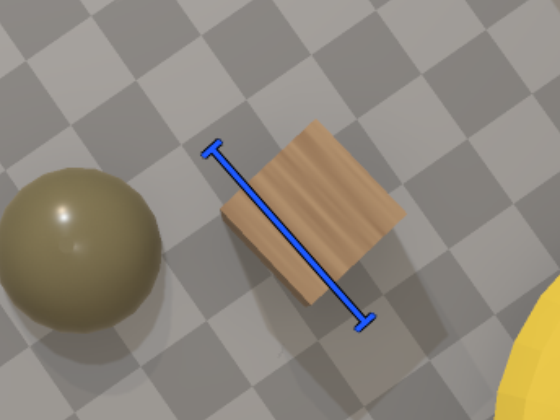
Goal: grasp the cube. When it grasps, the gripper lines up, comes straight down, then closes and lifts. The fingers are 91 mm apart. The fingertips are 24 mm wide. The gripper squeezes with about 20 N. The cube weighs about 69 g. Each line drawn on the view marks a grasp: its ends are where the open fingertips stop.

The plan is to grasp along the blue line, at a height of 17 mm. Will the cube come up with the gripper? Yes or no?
Yes
